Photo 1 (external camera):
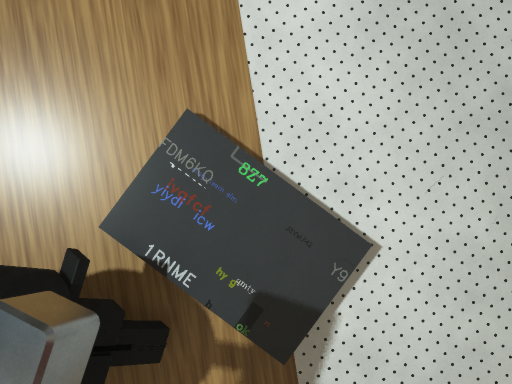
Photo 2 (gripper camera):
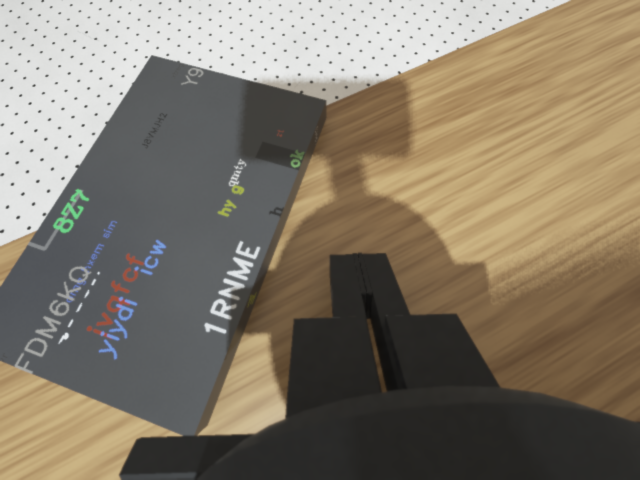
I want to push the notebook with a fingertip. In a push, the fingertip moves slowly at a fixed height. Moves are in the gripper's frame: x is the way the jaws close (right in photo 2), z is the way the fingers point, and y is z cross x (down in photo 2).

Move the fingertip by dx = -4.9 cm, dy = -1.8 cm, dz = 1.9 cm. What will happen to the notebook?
It slides, and turns counterclockwise by about 10° (seen from above).

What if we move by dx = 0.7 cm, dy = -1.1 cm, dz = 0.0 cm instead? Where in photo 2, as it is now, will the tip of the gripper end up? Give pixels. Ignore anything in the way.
(377, 239)

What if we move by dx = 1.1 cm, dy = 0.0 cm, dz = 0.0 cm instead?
(385, 263)
